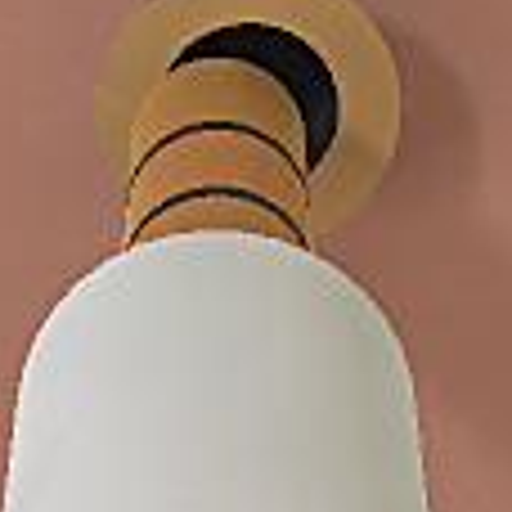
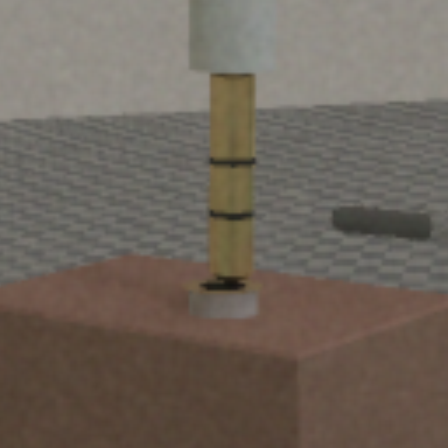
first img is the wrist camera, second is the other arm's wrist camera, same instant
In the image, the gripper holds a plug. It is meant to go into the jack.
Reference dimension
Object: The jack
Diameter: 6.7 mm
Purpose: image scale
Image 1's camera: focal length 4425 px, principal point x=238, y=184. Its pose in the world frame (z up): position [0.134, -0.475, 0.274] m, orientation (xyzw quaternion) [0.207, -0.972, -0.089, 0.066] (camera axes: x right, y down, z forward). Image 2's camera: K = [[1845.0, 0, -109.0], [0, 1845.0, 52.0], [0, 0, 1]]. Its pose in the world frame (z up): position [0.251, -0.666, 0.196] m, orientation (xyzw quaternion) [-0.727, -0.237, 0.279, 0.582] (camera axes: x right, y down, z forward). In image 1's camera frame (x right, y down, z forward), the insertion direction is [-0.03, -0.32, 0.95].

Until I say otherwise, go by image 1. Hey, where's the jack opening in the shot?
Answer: x=248, y=109

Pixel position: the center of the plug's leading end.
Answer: x=218, y=133

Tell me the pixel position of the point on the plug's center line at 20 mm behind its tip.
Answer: x=217, y=312

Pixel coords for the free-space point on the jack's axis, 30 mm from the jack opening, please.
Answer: x=280, y=407

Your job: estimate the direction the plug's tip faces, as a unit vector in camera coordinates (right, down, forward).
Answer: [0.00, -0.30, 0.95]

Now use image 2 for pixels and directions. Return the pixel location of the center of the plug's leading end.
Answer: x=231, y=277

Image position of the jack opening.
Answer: x=222, y=286

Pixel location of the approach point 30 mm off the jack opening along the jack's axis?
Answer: x=218, y=76

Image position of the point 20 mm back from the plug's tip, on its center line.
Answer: x=231, y=139

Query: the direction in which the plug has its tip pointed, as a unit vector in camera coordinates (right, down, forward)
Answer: [0.01, 0.99, 0.10]

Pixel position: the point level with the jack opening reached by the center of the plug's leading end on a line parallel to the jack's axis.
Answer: x=231, y=285

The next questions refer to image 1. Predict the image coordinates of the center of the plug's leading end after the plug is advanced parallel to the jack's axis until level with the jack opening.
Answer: x=217, y=124

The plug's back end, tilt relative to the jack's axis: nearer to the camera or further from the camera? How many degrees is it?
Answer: 1.3° nearer

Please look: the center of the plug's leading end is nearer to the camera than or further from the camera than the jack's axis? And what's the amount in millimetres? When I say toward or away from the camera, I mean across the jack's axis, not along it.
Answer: 0.4 mm further

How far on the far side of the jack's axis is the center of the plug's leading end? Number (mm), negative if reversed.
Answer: +0.4

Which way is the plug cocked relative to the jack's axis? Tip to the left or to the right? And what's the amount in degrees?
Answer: 1.5° right

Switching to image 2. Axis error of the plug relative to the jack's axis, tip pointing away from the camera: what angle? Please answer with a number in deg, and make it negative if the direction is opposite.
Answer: +1.4

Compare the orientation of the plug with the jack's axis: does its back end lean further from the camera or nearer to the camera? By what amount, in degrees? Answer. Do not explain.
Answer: 1.4° nearer
